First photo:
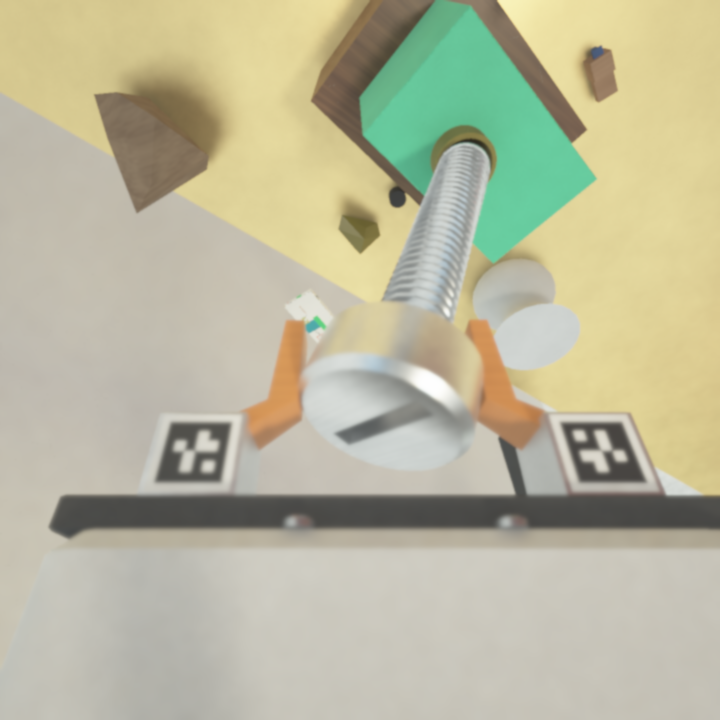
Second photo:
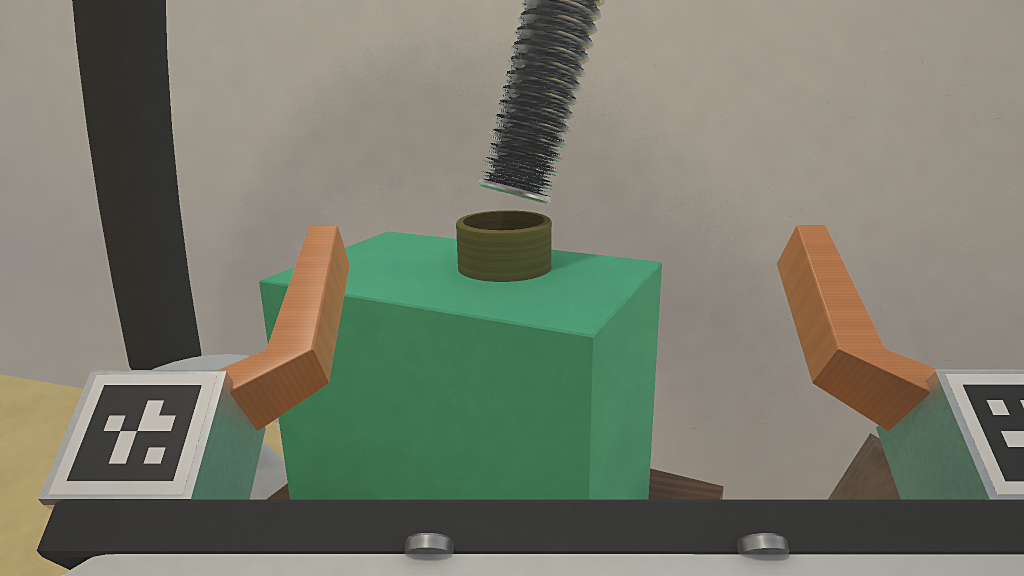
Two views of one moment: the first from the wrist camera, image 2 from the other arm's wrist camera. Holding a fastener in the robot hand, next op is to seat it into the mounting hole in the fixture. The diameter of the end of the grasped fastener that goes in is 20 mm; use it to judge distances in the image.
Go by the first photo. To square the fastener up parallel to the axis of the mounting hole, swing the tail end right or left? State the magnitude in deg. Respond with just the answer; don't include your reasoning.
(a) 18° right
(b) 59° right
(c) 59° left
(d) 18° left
a

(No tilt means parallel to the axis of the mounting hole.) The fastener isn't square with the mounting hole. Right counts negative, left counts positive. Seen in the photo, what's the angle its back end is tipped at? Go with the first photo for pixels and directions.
18°

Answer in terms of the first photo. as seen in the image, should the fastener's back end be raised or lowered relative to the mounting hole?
it should be raised.

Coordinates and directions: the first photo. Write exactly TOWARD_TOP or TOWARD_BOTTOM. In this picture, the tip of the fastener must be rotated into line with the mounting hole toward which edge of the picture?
TOWARD_BOTTOM

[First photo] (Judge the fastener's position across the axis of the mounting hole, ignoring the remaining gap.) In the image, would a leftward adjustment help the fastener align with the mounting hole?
No

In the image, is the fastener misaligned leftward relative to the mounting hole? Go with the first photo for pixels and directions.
Yes

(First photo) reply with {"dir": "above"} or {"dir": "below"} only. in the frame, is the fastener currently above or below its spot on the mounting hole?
{"dir": "above"}

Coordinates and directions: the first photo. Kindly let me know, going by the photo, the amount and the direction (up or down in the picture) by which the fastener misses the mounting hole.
Up, 1.5 mm

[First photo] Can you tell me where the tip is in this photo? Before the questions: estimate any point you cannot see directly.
x=464, y=168

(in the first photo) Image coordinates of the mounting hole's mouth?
x=465, y=166

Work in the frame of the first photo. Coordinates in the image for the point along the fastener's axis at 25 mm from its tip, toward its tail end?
x=454, y=198

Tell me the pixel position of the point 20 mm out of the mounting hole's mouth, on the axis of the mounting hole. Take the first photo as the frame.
x=476, y=184

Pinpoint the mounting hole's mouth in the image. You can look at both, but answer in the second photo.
x=503, y=220

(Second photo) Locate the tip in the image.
x=513, y=195

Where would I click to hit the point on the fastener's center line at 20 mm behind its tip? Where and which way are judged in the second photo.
x=533, y=117

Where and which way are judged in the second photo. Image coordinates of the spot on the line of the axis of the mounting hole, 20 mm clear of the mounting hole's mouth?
x=502, y=141

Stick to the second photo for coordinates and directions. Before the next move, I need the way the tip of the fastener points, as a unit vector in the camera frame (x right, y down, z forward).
[-0.25, 0.96, 0.12]

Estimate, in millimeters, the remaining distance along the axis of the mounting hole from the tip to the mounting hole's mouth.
6.6 mm

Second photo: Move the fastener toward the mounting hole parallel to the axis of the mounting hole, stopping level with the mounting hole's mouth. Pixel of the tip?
x=513, y=220

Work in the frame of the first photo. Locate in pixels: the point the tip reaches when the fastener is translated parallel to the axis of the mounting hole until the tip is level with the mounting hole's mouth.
x=460, y=162
